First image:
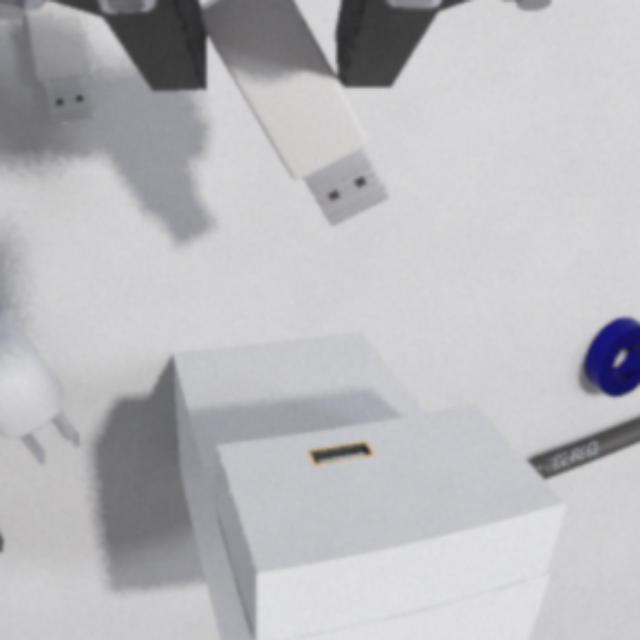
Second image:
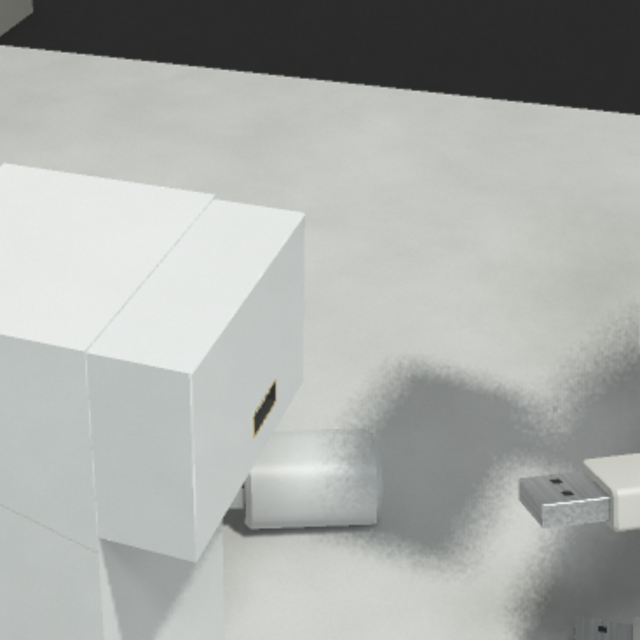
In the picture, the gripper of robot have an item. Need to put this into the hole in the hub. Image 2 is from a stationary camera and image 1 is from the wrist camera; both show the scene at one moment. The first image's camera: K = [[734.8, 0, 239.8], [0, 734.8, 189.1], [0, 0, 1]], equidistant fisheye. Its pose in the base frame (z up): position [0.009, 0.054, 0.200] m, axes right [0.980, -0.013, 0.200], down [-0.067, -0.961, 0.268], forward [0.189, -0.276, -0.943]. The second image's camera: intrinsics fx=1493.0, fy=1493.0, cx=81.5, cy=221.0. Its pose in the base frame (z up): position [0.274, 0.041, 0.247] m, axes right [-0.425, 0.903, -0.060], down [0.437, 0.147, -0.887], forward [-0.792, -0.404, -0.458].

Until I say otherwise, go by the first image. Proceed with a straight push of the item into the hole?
Not yet. Swing the item's back end 27 deg to the right and 13 deg further from the camera, pivoting on its tip. Roll it 14 deg anticlockwise, as seen from its back end. Move the item 1 mm to the left and 7 mm nearer to the camera. Then guide it straight in.
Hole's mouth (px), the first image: (341, 453)
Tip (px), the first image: (359, 208)
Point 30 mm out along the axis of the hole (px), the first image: (348, 322)
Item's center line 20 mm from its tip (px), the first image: (308, 117)
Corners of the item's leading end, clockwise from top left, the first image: (328, 217), (386, 188), (390, 198), (331, 228)
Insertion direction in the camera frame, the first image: [0.01, 0.96, 0.28]
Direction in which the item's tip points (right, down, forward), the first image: [0.50, 0.79, 0.35]
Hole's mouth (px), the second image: (264, 408)
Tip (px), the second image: (530, 503)
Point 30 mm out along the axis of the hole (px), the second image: (423, 441)
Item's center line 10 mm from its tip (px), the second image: (586, 496)
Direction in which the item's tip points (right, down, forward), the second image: [-0.99, 0.11, -0.04]
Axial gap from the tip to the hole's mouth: 50 mm
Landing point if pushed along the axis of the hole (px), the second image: (259, 444)
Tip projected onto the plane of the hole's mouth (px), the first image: (347, 434)
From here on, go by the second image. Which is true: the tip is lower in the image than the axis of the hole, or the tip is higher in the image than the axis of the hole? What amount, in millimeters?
7 mm lower
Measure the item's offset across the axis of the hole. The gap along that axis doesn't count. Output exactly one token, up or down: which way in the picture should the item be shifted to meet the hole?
up
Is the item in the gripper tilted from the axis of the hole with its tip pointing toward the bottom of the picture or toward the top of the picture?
Down
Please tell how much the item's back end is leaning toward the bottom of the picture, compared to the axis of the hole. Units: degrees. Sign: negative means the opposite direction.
-18
